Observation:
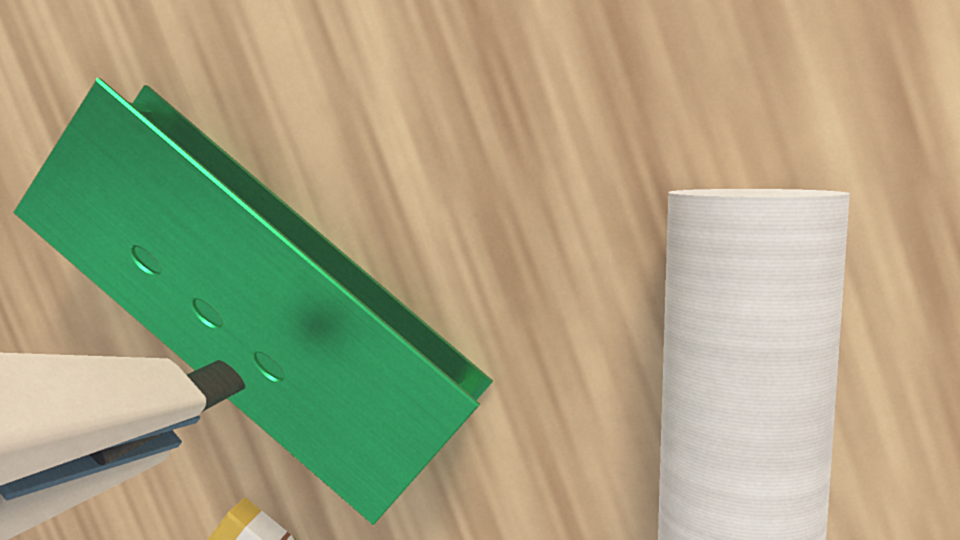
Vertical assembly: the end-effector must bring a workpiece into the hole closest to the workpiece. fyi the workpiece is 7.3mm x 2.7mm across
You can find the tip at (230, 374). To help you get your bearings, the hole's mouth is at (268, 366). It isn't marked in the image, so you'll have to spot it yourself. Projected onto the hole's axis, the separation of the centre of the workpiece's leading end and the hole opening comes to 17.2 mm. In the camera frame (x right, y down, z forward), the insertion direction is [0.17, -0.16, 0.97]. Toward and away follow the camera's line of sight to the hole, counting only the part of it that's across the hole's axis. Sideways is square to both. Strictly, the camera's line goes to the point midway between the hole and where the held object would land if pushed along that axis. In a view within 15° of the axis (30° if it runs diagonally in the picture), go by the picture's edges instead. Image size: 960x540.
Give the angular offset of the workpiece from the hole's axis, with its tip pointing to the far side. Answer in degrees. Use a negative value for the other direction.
-8
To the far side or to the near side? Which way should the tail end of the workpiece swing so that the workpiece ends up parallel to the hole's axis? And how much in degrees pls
8° to the near side
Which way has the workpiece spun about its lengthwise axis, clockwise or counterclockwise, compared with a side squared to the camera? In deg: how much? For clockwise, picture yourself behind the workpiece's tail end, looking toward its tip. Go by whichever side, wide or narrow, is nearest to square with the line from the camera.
23° counterclockwise
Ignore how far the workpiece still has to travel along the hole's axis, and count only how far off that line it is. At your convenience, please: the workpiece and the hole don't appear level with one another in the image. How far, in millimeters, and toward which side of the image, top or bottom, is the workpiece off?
Toward the top, 2.2 mm
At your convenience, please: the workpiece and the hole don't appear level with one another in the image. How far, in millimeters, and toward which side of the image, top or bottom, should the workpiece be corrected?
Toward the bottom, 2.2 mm
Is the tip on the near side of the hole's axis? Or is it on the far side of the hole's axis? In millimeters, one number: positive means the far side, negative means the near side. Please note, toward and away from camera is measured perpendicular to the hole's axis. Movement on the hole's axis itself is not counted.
-2.9
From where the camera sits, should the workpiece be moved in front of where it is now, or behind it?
behind
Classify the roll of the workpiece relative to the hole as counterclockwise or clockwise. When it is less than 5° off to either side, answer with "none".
none
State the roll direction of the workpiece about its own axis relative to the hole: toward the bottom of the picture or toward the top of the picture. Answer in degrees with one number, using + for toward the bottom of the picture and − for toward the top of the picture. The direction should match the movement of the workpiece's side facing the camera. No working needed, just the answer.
0
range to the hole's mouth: 15.9 cm
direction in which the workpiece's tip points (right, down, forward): [0.31, -0.19, 0.93]
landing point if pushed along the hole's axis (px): (273, 350)
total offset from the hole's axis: 3.6 mm
